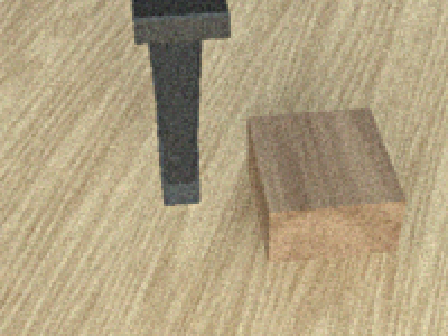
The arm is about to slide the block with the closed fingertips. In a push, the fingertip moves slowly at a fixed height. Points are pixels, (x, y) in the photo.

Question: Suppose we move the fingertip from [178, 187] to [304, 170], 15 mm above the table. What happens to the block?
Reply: It slides along with almost no turn.
